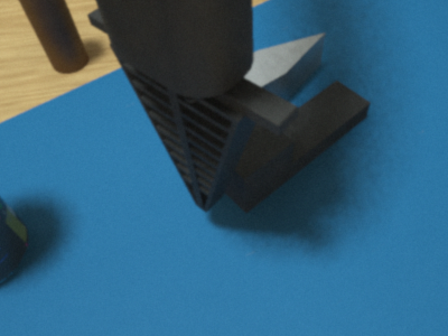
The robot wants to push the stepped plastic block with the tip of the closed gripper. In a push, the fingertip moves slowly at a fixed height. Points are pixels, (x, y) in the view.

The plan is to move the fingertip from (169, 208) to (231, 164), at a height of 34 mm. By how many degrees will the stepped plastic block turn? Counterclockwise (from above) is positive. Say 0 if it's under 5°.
0
